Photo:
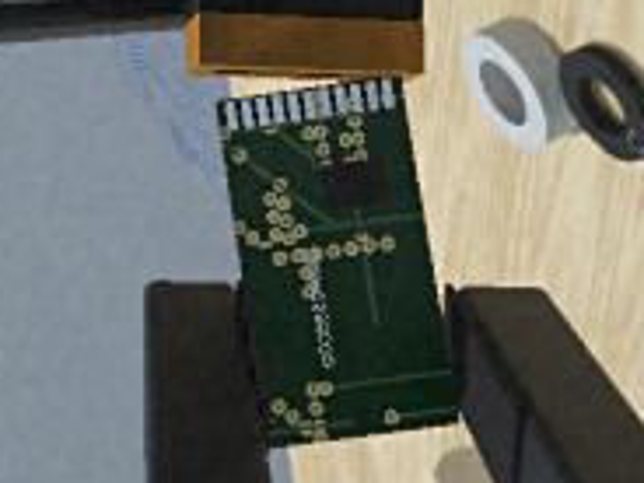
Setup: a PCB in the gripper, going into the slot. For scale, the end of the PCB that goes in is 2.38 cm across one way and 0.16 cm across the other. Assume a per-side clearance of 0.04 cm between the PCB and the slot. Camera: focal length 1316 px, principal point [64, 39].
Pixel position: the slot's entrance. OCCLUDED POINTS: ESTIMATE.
[304, 74]
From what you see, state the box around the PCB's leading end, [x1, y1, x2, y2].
[214, 73, 400, 101]
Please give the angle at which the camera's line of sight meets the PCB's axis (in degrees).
87
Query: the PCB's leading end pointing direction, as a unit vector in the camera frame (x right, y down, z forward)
[-0.14, -0.98, 0.11]
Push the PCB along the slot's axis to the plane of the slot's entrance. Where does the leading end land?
[306, 64]
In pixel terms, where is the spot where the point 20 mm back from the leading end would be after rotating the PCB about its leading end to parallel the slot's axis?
[309, 245]
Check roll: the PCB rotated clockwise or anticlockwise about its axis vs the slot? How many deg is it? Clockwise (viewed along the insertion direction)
11° anticlockwise
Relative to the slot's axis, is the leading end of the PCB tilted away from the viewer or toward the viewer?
toward
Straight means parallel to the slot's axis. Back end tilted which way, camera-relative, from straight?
Away from the camera.
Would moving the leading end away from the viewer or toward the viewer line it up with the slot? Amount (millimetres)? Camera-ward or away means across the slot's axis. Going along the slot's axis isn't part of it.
Hard to tell from this view: somewhere between 1.0 mm toward and 11.0 mm away. A closer look or another angle would help.
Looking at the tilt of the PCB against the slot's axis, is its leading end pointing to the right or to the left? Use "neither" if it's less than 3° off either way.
left
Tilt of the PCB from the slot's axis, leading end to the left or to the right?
left
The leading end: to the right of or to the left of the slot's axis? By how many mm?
0.2 mm right
